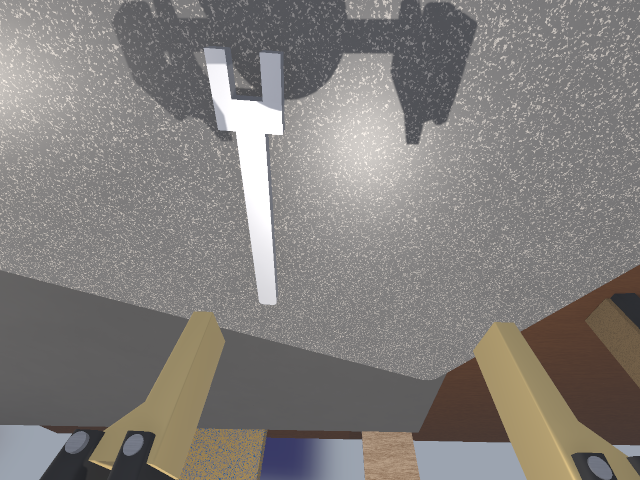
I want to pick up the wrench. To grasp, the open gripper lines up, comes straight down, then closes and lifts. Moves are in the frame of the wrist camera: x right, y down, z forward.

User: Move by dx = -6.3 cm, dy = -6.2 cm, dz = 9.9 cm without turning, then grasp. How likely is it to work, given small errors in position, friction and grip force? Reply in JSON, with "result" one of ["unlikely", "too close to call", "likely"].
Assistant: {"result": "likely"}

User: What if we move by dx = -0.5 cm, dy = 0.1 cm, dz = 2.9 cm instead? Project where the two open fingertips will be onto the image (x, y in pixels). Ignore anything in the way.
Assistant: (231, 311) and (438, 318)
